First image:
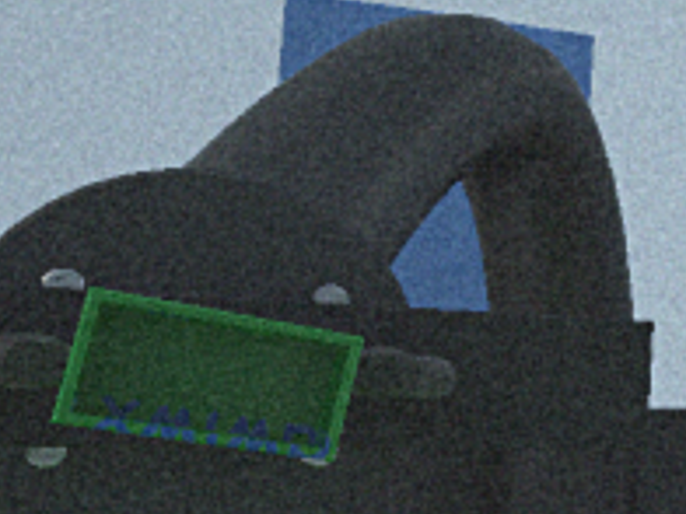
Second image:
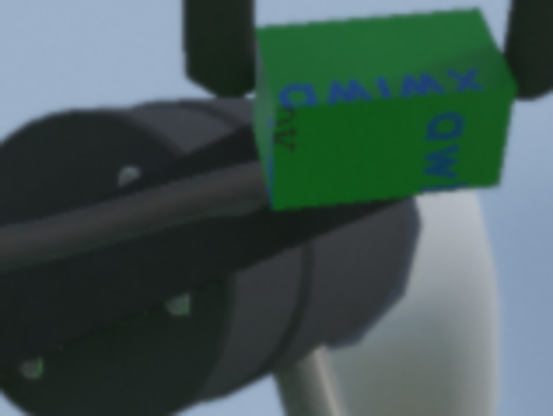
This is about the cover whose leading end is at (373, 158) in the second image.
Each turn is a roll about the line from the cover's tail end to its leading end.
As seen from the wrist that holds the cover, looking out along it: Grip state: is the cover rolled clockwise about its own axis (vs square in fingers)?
No
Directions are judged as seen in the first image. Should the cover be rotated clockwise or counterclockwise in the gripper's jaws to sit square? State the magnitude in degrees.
9° counterclockwise
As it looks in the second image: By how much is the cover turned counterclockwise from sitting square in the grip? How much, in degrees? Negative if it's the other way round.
+9
